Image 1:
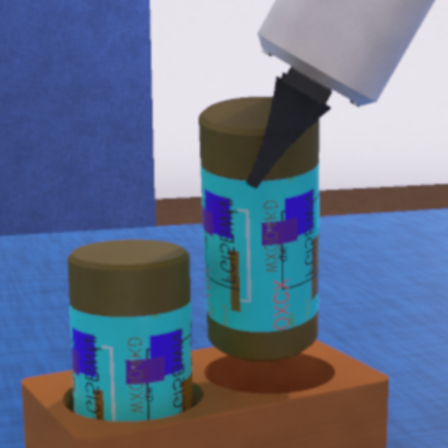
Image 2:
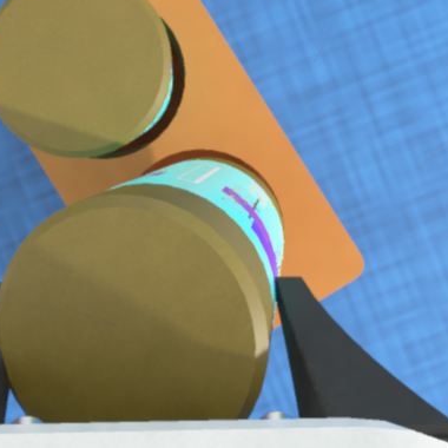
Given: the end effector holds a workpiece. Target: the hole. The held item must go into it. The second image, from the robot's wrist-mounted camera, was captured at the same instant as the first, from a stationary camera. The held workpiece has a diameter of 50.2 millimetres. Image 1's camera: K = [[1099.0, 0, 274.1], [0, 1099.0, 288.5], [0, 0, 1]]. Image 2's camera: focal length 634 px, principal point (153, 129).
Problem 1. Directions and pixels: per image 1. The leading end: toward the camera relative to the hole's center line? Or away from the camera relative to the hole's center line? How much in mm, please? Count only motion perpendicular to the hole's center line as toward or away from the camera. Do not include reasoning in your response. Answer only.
Away, 1.8 mm
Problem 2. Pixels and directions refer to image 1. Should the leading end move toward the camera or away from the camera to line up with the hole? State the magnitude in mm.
Toward, 1.8 mm
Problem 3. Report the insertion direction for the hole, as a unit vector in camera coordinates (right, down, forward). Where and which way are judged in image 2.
[0.03, -0.03, 1.00]
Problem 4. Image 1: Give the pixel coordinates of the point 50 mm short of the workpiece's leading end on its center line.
(261, 234)
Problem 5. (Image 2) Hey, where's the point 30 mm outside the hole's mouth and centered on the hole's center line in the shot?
(205, 249)
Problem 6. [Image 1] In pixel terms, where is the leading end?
(262, 336)
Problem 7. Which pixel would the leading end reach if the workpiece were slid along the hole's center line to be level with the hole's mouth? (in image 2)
(205, 223)
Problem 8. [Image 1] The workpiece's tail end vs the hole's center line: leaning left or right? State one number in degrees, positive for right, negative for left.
-1
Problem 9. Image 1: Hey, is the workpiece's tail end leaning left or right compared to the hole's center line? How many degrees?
Left, 1°
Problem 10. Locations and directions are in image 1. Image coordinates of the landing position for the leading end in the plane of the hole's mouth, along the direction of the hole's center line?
(262, 369)
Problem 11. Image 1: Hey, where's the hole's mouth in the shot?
(269, 370)
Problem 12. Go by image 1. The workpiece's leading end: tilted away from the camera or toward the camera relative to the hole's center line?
Away
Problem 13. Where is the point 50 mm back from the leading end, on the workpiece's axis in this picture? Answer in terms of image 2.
(180, 266)
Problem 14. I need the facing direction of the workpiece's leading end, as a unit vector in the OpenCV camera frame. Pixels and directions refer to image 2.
[0.23, -0.02, 0.97]
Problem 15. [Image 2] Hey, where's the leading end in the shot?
(208, 231)
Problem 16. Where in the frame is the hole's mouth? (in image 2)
(200, 231)
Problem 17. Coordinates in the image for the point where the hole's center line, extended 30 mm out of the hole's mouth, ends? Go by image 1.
(269, 307)
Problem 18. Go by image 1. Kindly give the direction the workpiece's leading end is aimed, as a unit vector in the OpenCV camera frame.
[0.01, 0.90, 0.44]
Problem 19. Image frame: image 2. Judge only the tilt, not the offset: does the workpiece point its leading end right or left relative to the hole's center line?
Right
